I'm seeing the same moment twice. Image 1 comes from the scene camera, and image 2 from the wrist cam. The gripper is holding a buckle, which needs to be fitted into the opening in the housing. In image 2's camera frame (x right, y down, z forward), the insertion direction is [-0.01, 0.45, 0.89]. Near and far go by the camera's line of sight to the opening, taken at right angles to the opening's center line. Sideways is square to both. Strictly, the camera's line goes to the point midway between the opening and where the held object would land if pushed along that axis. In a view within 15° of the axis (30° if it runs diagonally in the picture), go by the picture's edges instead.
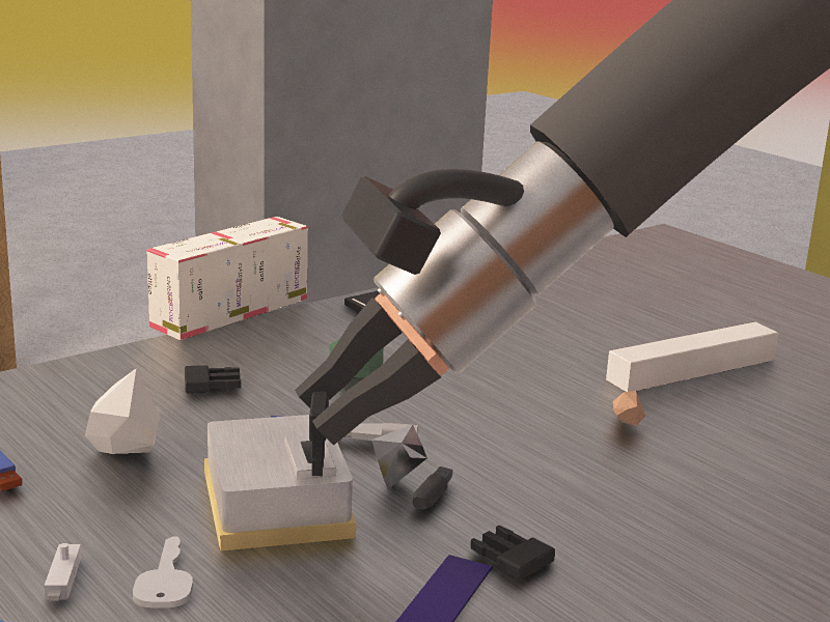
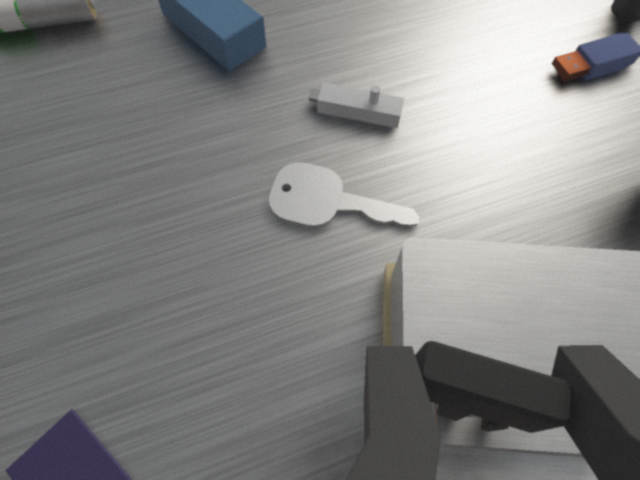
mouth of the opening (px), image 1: (310, 451)
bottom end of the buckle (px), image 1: (318, 465)
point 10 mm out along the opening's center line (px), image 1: (310, 434)
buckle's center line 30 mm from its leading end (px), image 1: (319, 412)
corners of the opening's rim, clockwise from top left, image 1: (299, 441), (312, 440), (320, 462), (308, 463)
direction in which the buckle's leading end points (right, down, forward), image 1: [-0.04, 0.93, 0.36]
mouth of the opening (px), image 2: (513, 406)
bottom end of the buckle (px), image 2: (447, 407)
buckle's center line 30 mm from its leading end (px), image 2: (486, 386)
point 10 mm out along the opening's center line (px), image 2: (529, 400)
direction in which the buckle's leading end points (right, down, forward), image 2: [-0.01, 0.45, 0.89]
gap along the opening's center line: 0 mm
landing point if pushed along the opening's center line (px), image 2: (447, 407)
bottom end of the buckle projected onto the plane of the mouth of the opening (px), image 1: (318, 466)
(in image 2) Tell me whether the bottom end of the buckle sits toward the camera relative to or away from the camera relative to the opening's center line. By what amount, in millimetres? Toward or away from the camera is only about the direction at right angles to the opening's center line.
toward, 16 mm
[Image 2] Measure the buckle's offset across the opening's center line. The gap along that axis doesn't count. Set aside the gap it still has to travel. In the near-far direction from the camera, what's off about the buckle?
It's too near the camera.
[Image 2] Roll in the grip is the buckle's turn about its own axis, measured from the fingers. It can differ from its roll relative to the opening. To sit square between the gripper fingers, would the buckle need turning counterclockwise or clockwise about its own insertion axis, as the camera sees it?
Counterclockwise
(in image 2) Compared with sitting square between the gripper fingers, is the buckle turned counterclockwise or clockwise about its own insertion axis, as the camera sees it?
Clockwise
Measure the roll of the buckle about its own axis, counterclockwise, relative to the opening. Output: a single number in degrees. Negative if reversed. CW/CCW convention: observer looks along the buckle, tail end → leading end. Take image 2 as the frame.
-13
